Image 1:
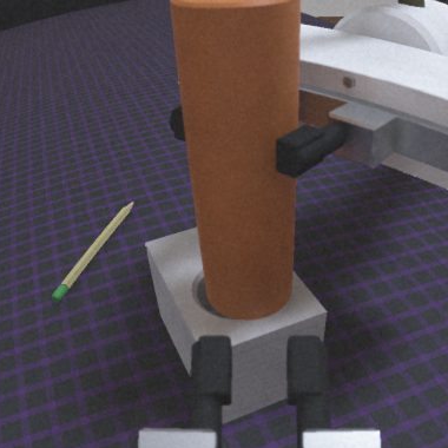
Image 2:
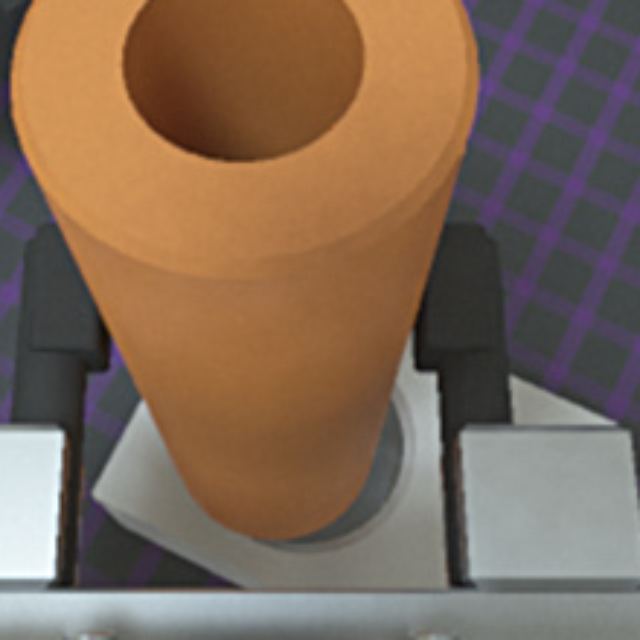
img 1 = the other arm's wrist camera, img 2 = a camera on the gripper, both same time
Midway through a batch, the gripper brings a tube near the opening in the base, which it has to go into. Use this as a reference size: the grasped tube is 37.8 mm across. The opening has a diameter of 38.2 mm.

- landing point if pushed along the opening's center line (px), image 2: (273, 440)
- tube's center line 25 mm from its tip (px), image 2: (270, 401)
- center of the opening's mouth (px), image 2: (305, 439)
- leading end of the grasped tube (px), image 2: (273, 437)
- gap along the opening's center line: 2 mm
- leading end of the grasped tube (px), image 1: (249, 287)
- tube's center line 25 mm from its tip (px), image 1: (246, 244)
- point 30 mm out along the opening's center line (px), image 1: (235, 231)
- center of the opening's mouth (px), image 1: (238, 285)
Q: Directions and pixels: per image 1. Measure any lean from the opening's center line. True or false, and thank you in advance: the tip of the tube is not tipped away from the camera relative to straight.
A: False
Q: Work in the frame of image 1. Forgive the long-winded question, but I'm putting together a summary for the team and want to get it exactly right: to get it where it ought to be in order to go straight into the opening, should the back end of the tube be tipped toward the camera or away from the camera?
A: Away
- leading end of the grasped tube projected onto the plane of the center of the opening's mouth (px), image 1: (249, 291)
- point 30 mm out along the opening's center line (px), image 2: (312, 404)
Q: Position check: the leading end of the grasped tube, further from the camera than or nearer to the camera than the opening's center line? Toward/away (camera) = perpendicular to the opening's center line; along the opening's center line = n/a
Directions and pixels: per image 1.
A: nearer
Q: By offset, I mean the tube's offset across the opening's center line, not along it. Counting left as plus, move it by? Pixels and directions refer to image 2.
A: -6 mm
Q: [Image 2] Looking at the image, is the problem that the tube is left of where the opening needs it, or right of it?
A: It's left of it.
